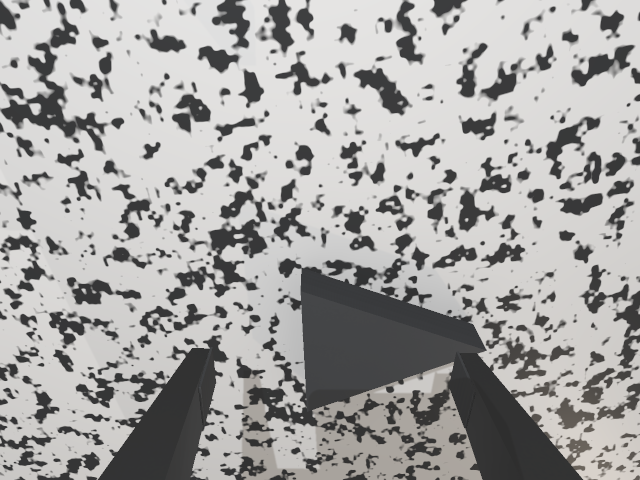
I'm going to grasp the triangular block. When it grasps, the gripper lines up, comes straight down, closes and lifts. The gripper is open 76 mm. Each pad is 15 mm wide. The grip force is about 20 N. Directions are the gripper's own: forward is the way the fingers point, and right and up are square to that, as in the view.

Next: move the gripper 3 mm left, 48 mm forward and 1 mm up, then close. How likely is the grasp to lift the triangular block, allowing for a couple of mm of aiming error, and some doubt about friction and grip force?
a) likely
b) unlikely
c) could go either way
c

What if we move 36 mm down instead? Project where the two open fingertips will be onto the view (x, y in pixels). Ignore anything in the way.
(221, 444) and (435, 446)

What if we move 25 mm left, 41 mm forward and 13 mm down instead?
(176, 317) and (360, 321)

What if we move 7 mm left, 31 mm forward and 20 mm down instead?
(215, 348) and (405, 351)
